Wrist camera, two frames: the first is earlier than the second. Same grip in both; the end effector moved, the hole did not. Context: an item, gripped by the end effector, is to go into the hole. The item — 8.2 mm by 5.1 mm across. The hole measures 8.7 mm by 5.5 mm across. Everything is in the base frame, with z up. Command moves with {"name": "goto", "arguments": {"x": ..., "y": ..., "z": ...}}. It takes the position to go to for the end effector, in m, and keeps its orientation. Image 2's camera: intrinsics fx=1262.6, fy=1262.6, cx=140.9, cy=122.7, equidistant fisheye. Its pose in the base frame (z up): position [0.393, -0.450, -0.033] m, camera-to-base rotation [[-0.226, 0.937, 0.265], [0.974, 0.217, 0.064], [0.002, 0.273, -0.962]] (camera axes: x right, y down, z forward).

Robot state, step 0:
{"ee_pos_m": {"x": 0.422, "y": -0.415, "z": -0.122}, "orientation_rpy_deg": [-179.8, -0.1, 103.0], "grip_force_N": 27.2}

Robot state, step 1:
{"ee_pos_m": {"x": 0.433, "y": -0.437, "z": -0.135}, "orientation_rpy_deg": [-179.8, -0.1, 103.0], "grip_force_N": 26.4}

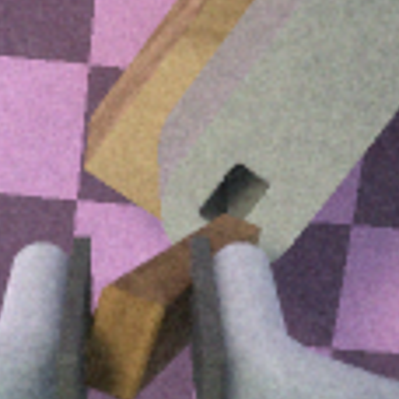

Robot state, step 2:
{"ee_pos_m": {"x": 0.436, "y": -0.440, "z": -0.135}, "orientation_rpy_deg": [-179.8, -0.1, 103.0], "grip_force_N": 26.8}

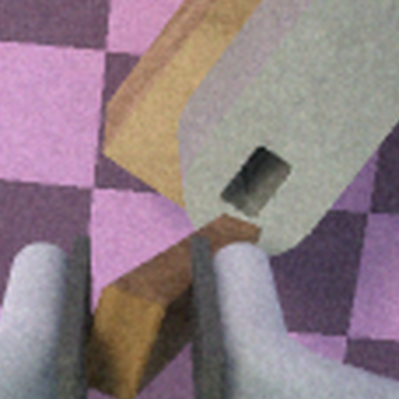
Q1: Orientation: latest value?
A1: [-179.8, -0.1, 103.0]

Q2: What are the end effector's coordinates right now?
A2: {"x": 0.436, "y": -0.440, "z": -0.135}

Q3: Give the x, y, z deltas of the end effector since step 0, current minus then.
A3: {"x": 0.014, "y": -0.025, "z": -0.013}
